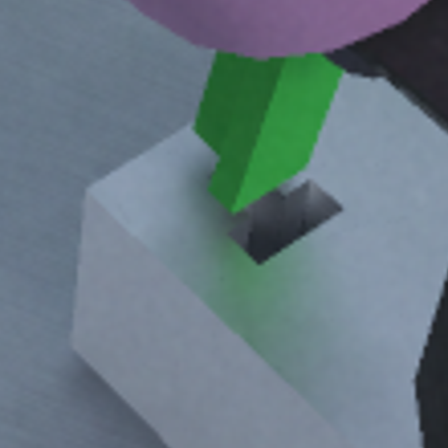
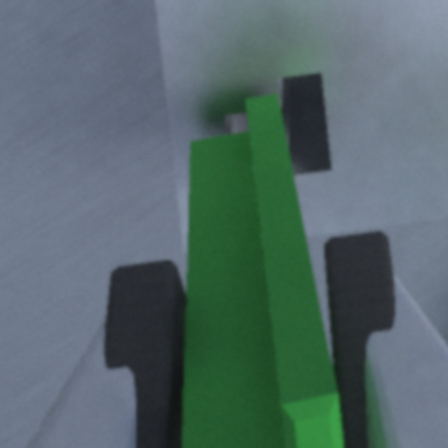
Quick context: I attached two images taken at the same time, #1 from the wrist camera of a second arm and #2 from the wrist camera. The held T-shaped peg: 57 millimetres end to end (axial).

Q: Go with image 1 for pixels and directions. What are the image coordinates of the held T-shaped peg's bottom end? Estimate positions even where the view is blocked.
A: [234, 161]
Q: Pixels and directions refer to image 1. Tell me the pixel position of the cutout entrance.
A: [263, 201]
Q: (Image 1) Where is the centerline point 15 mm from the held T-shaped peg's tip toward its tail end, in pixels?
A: [261, 81]
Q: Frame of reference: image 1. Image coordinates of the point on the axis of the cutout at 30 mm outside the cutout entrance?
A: [297, 24]
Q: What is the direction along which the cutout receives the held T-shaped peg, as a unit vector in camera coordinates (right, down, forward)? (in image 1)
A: [-0.01, 0.52, 0.85]
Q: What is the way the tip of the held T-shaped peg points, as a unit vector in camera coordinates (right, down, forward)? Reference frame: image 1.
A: [-0.10, 0.47, 0.88]
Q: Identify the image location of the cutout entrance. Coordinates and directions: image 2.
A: [276, 127]
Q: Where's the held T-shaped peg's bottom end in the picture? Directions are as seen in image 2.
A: [236, 143]
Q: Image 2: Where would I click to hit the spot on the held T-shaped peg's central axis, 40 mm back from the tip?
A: [253, 344]
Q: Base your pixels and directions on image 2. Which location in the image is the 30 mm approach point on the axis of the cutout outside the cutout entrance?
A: [271, 268]
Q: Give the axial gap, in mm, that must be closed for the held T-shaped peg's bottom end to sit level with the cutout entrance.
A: 2.4 mm
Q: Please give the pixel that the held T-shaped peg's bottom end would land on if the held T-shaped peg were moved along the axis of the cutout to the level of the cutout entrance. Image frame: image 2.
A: [237, 134]
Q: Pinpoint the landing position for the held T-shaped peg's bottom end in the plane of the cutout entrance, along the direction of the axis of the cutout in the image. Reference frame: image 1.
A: [232, 174]
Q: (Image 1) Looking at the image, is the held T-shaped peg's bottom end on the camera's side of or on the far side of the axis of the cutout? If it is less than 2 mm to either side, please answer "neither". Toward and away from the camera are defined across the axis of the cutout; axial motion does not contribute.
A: Far side
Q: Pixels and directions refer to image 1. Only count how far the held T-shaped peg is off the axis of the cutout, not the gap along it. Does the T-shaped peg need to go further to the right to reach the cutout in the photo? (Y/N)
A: Y
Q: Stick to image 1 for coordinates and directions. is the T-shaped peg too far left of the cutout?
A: yes
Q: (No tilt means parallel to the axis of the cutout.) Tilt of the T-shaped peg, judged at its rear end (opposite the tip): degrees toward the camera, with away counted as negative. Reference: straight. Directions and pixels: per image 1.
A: 2°
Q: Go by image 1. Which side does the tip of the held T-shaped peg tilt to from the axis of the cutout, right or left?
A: Left
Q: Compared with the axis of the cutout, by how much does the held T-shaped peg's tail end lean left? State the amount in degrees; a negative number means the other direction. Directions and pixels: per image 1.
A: -6
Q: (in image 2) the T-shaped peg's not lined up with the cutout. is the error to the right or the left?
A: to the left
